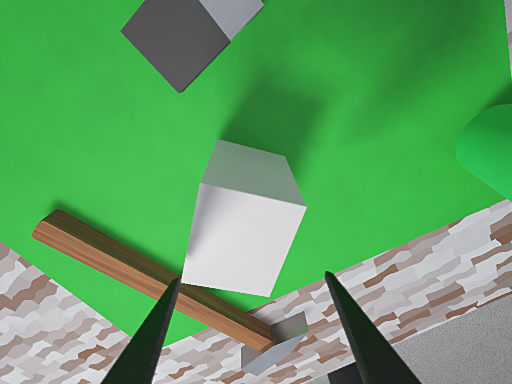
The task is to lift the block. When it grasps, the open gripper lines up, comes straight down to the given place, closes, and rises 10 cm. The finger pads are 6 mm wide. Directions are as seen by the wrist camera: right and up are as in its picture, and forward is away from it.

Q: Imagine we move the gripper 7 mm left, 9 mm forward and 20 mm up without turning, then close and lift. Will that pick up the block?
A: Yes.
